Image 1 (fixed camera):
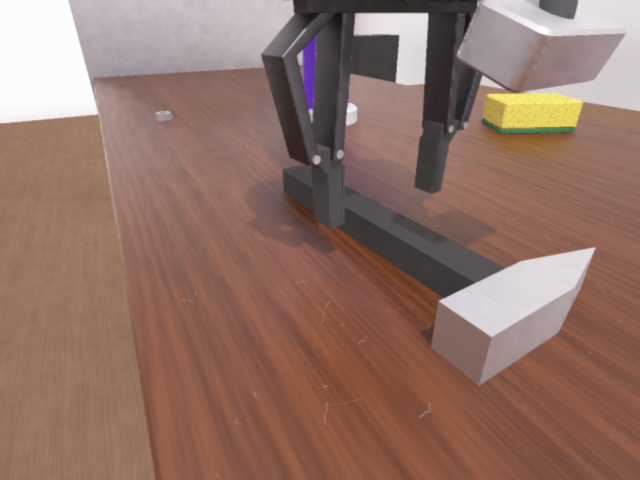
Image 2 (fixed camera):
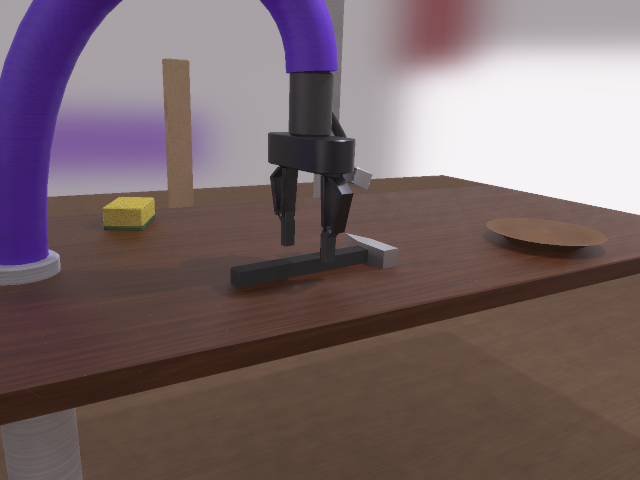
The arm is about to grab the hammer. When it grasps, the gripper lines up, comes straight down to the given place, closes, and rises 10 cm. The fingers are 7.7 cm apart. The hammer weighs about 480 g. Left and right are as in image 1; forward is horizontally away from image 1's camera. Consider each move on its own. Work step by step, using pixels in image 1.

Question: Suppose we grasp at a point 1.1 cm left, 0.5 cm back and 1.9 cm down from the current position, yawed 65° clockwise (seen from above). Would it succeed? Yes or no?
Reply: Open fingertips: (315, 221) and (422, 246)
Their height above the table: 0.5 cm
Way in: a finger hits the hammer at (425, 227).
Answer: No

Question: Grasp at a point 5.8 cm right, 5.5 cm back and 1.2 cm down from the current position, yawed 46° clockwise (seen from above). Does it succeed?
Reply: Open fingertips: (427, 257) and (574, 270)
Their height above the table: 1.2 cm
Way in: a finger hits the hammer at (589, 255).
Answer: No
